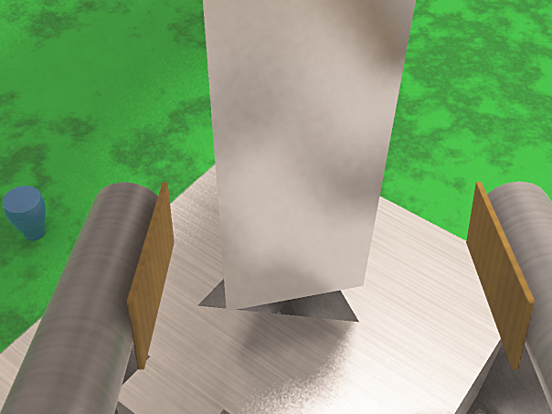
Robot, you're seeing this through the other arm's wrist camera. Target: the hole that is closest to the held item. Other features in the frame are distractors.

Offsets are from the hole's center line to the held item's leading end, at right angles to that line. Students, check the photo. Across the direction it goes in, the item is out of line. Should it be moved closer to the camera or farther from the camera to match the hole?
Farther
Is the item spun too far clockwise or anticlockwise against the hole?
anticlockwise
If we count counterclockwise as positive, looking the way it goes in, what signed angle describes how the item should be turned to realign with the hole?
-20°
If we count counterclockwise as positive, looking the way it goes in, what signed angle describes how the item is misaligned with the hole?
20°
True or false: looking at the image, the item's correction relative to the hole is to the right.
False
